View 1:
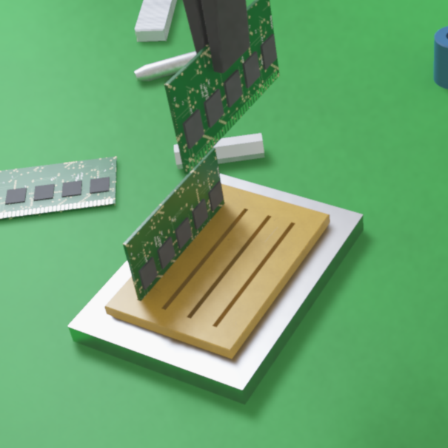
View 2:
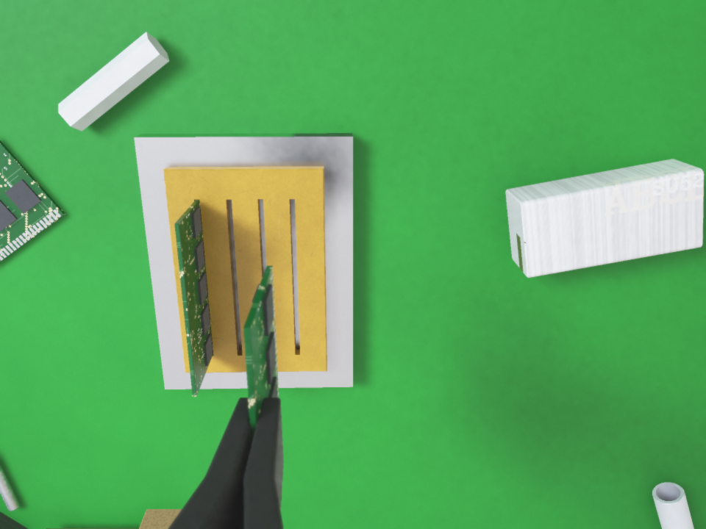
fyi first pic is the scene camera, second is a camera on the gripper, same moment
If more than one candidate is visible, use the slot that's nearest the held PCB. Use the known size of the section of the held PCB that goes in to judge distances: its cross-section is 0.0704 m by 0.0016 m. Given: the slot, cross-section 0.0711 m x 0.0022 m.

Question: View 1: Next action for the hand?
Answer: Move the held PCB 2 mm to the near side. Then guide it straight in.
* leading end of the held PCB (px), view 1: [235, 122]
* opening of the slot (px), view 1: [256, 271]
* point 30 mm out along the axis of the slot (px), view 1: [248, 222]
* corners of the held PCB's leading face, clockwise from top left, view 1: [274, 77], [278, 77], [190, 172], [186, 171]
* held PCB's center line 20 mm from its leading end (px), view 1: [227, 79]
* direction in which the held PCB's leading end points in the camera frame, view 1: [0.04, 0.75, 0.66]
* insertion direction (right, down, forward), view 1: [0.02, 0.75, 0.67]
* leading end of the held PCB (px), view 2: [275, 375]
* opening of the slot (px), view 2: [295, 280]
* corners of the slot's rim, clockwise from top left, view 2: [289, 200], [295, 200], [300, 353], [295, 353]
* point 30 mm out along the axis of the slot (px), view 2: [289, 309]
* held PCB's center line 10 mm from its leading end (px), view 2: [271, 394]
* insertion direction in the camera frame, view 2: [-0.03, -0.34, 0.94]
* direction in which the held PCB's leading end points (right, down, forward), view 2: [0.00, -0.35, 0.94]
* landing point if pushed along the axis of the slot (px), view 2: [293, 276]
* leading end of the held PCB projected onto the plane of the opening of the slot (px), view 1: [256, 268]
